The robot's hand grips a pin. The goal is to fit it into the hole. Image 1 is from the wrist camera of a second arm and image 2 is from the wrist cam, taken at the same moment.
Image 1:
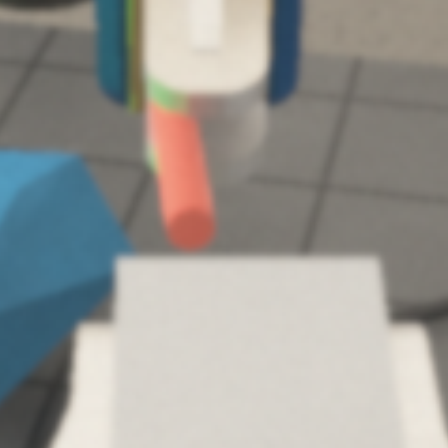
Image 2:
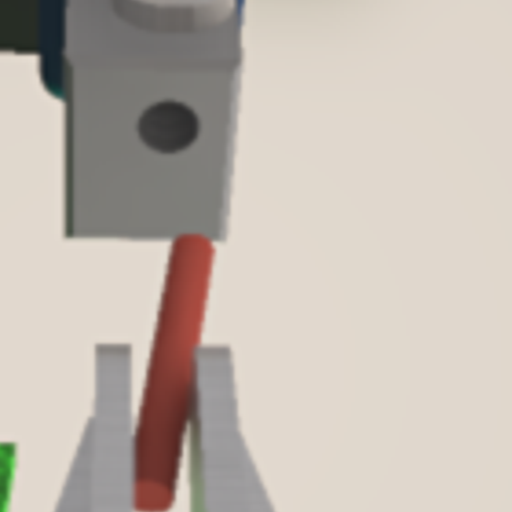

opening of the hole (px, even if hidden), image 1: (287, 312)
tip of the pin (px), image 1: (191, 229)
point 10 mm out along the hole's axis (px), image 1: (281, 245)
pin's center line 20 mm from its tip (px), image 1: (177, 137)
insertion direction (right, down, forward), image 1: [0.00, 0.65, -0.76]
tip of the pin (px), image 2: (192, 250)
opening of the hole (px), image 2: (168, 127)
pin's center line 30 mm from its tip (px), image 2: (153, 469)
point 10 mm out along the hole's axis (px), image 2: (171, 184)
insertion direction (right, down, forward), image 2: [-0.01, -0.67, 0.74]
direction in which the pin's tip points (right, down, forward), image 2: [0.14, -0.71, 0.69]
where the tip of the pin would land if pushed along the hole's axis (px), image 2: (189, 197)
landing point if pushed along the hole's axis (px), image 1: (191, 289)
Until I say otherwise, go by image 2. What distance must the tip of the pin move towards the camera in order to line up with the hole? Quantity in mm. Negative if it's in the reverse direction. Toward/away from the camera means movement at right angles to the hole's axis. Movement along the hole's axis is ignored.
9.0
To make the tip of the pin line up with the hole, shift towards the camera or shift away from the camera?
towards
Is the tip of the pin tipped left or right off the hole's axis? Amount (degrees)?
right, 9°
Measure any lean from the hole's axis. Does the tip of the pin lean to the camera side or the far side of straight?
It leans to the camera side, by 3°.
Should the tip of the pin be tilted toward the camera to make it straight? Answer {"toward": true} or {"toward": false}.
{"toward": false}
